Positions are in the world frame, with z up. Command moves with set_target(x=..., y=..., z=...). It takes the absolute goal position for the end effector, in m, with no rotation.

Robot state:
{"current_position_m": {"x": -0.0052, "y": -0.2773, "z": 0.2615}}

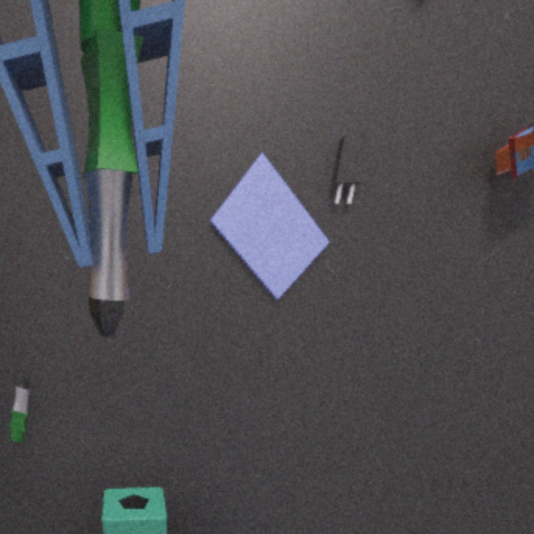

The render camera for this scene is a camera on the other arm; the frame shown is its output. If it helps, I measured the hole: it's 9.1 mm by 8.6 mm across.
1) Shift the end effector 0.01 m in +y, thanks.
set_target(x=-0.0052, y=-0.2673, z=0.2615)
